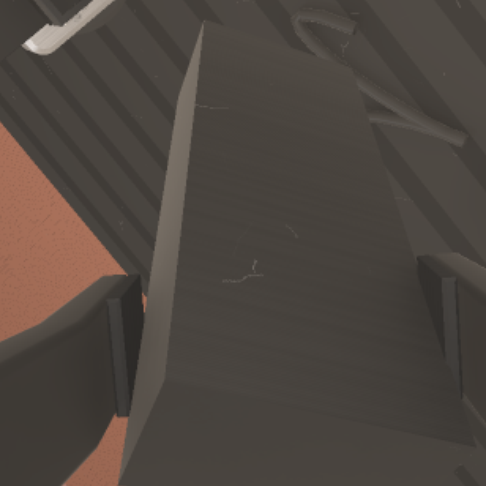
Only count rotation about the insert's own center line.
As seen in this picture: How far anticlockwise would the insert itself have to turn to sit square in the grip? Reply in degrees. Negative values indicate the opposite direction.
+24
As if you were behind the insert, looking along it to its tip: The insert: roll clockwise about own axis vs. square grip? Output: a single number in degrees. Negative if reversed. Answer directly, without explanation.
+24
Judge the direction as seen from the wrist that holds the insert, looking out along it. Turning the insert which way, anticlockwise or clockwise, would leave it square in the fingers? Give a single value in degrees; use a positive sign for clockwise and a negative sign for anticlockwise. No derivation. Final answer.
-24
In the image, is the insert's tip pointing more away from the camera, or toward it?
Away
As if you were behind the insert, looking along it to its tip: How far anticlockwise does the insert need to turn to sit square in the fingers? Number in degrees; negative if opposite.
+24
